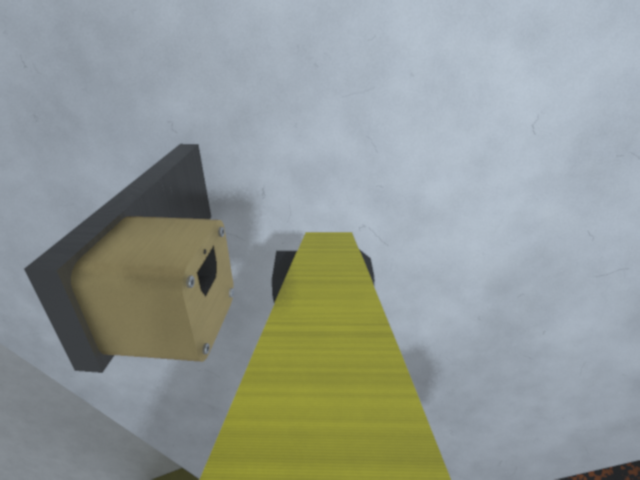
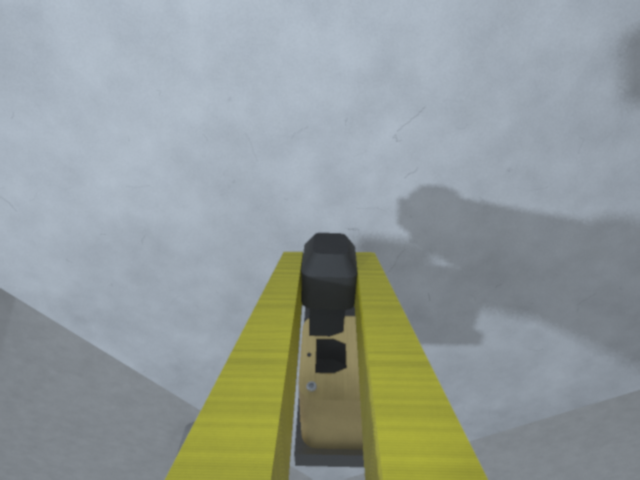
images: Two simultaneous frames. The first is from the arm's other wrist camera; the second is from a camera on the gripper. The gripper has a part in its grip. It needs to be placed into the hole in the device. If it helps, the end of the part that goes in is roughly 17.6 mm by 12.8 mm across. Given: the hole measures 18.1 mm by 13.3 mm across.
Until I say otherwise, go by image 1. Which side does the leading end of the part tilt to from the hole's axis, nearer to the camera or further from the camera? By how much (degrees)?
6° nearer

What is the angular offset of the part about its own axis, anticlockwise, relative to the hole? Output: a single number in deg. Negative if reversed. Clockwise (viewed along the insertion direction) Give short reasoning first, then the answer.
Across its leading end, its midline runs from (273, 264) to (275, 292)
Matched to the hole, that would run from (273, 264) to (275, 292)
So it's rolled about 0°
So: 0

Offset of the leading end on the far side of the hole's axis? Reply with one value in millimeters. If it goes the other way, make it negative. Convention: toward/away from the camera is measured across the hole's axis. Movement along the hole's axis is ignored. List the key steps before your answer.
Image 1: leading end at (274, 278), hole at (208, 272)
Image 2: leading end at (326, 320), hole at (330, 355)
Let g be the gap along the axis, d the offset away from image 1's camera, and s the offset downward in image 1
s ≈ 0.9 mm
In image 1 it looks 22.9 mm out along the axis: 0.93 g + 0.36 d = 22.9
In image 2 it looks -1.9 mm across the axis (right is positive): 0.6 d + 0.8 s = -1.9
Solving: g = 26.3 mm, d = -4.4 mm
So: -4.4
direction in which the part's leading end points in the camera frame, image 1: [-1.00, -0.02, -0.01]
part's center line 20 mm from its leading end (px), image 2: (328, 278)
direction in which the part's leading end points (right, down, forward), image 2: [-0.03, 0.86, 0.50]
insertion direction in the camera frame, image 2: [0.01, 0.81, 0.59]
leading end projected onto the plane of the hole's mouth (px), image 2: (326, 363)
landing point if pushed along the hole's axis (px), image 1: (203, 274)

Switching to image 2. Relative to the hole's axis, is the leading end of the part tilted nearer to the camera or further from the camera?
nearer

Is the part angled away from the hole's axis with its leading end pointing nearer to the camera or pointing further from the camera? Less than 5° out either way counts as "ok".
nearer
